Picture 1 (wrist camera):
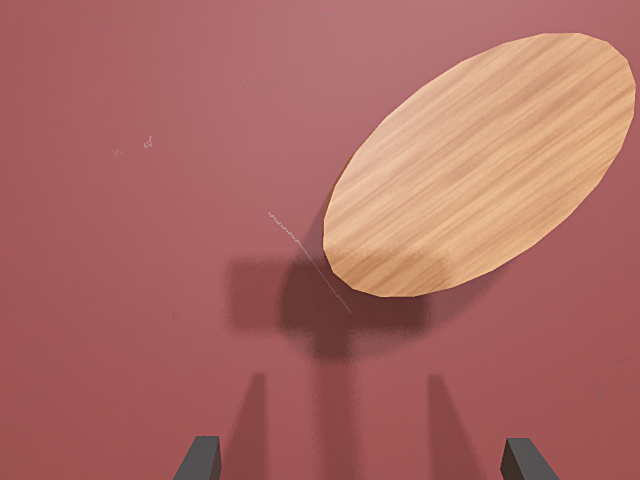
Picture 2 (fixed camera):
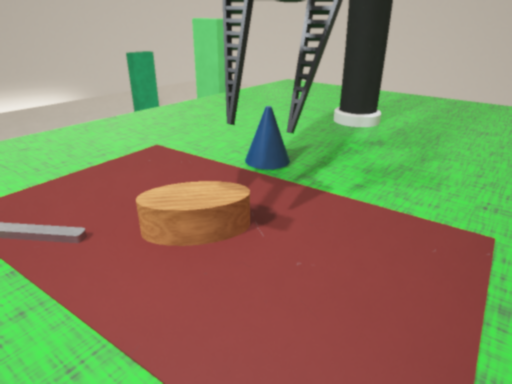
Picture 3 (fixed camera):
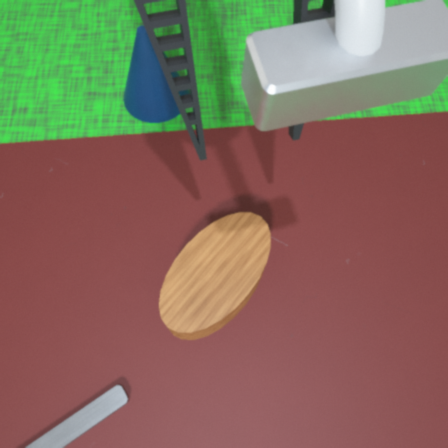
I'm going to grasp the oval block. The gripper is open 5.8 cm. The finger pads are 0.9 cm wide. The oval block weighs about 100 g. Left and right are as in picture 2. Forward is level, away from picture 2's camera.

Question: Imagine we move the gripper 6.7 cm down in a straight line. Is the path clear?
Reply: Yes.
